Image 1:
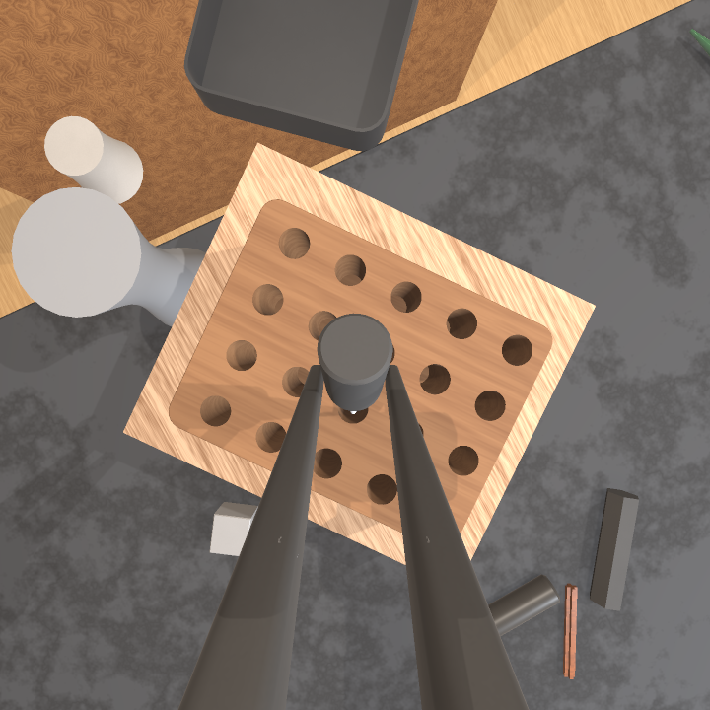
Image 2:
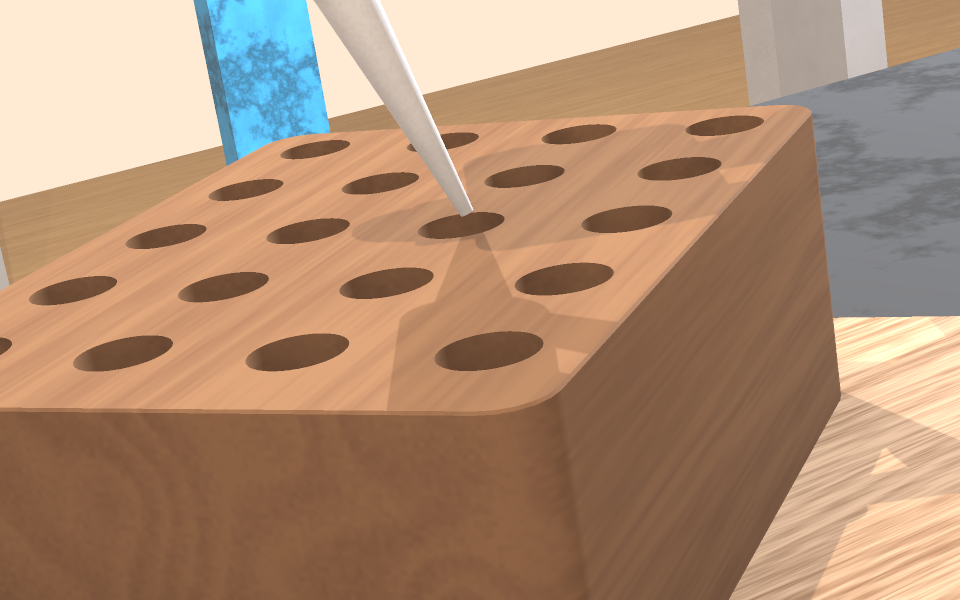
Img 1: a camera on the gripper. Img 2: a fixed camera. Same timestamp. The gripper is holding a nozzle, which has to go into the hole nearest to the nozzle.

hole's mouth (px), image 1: (353, 408)
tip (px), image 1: (353, 411)
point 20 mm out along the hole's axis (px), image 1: (353, 415)
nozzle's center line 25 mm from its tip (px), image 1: (353, 400)
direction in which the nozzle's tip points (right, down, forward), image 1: [-0.01, 0.31, 0.95]
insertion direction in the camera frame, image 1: [0.00, -0.03, 1.00]
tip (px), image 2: (467, 212)
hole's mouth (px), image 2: (461, 225)
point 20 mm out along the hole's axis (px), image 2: (441, 105)
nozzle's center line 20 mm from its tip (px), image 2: (407, 106)
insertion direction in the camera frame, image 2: [0.15, 0.94, 0.30]
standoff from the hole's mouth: 1.9 mm
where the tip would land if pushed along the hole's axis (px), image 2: (468, 223)
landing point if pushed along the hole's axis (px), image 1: (353, 411)
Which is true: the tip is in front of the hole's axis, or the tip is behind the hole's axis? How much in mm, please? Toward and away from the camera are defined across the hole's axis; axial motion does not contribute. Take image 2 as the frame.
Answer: 0.1 mm behind
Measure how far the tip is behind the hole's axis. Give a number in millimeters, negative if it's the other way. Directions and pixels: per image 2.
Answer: 0.1
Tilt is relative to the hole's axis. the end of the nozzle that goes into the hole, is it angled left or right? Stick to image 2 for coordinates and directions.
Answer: right
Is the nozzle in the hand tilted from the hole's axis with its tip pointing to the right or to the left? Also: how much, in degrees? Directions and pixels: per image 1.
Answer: 0 degrees
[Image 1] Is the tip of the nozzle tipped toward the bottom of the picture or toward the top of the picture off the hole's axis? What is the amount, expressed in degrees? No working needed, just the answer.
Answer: 19 degrees down
